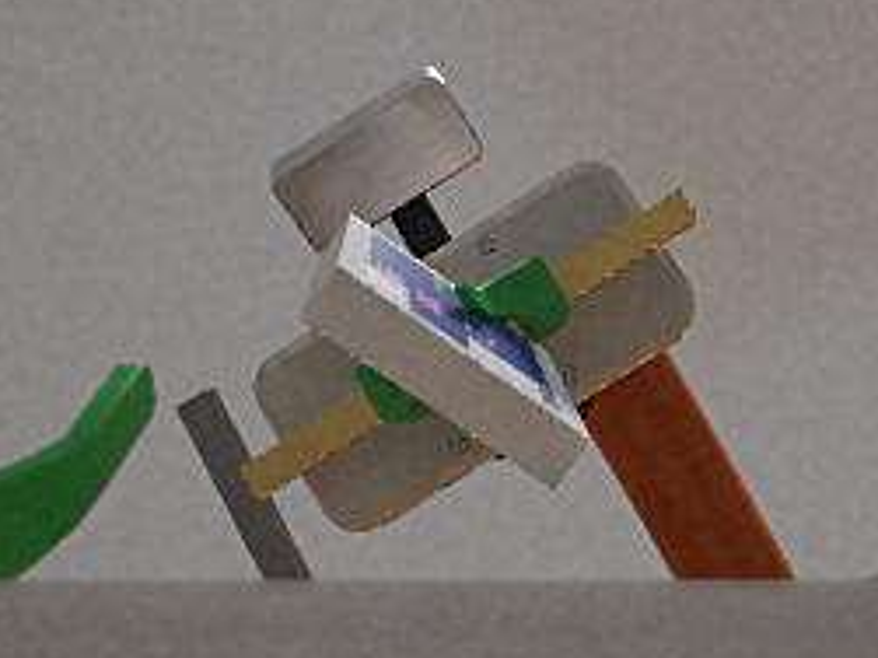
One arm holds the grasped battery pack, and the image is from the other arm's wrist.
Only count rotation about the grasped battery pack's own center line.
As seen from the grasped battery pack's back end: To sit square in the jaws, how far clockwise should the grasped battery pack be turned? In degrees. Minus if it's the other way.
-21
